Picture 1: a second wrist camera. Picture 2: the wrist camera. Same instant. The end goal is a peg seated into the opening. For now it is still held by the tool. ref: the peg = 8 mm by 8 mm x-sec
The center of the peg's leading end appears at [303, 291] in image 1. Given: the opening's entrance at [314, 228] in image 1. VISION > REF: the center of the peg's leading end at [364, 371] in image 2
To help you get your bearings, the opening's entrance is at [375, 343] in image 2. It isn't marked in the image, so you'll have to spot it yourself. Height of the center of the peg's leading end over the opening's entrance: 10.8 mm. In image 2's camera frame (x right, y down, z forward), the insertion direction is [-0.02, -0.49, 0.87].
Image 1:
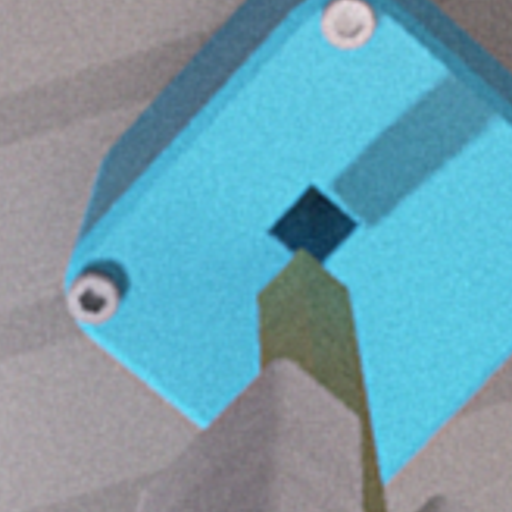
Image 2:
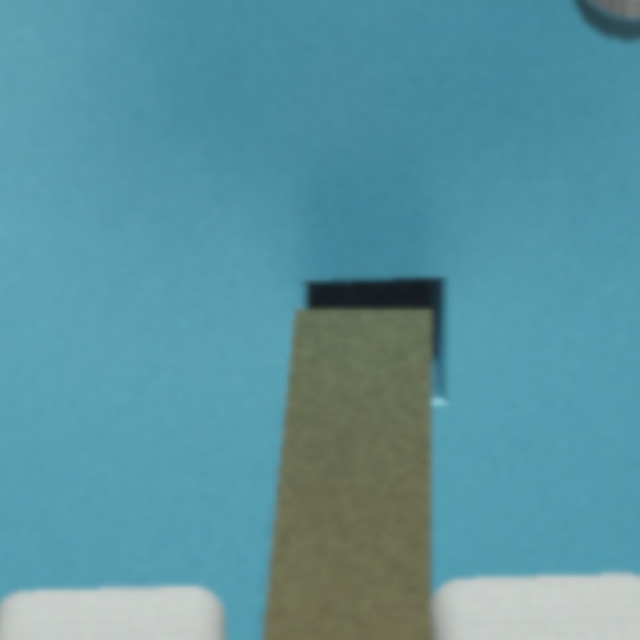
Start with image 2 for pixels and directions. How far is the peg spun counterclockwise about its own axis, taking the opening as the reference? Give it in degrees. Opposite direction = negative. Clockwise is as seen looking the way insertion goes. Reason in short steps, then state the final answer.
Across its tip, its midline runs from [296, 371] to [432, 371]
Matched to the opening, that would run from [296, 371] to [432, 371]
So it's rolled about 0°
=> 0

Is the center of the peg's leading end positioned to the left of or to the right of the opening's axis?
left

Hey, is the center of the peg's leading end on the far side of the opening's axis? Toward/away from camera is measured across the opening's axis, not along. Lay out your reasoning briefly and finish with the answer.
Image 2: tip at [364, 371], opening at [375, 343]
Image 1: tip at [303, 291], opening at [314, 228]
Let g be the gap along the axis, d the offset away from image 2's camera, and s the offset to the right in image 2
s ≈ -0.8 mm
In image 2 it looks 1.6 mm out along the axis: 0.47 g + 0.88 d = 1.6
In image 1 it looks 7.2 mm out along the axis: 0.37 g - 0.66 d - 0.65 s = 7.2
Solving: g = 10.9 mm, d = -4.0 mm
=> no

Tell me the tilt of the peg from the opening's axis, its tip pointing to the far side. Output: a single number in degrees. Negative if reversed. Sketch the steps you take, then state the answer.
If it were straight, the peg would be seen about 28° from end-on
It's seen about 26° from end-on
Its back end leans 28 - 26 = 2° to the near side, so its tip points to the far side
=> +2

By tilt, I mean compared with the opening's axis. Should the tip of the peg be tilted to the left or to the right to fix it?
The tip should be tilted to the left.

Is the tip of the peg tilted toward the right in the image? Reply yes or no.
yes

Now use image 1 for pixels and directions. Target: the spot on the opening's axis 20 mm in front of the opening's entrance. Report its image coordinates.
[321, 295]

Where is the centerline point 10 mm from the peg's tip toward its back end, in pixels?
[307, 334]

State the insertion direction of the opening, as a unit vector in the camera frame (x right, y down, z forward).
[-0.05, -0.17, 0.98]

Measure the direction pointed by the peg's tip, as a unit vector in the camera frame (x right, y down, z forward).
[-0.07, -0.24, 0.97]

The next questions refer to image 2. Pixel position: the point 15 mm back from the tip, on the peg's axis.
[358, 493]

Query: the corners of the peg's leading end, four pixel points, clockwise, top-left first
[295, 310], [432, 310], [432, 432], [297, 432]

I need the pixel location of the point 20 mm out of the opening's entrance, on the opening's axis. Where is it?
[390, 509]

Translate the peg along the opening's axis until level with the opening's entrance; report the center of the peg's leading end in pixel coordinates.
[357, 288]

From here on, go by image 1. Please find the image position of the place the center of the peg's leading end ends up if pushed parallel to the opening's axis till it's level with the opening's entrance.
[300, 255]
